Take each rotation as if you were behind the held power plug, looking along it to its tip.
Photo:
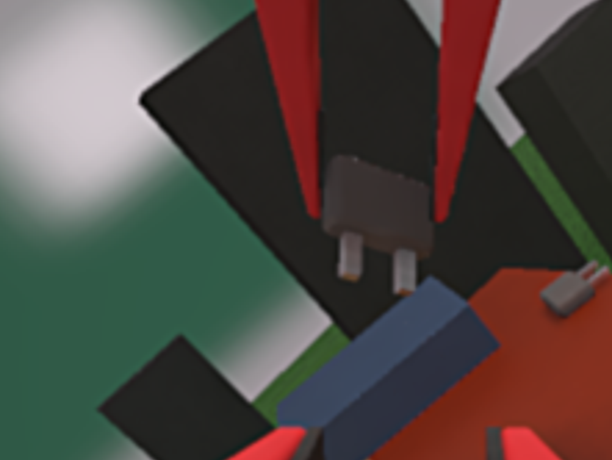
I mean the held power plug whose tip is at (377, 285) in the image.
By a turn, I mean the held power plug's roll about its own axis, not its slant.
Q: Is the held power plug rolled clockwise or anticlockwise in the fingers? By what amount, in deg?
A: anticlockwise, 29°

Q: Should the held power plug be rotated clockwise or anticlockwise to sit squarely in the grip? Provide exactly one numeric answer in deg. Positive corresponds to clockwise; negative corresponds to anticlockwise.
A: 29
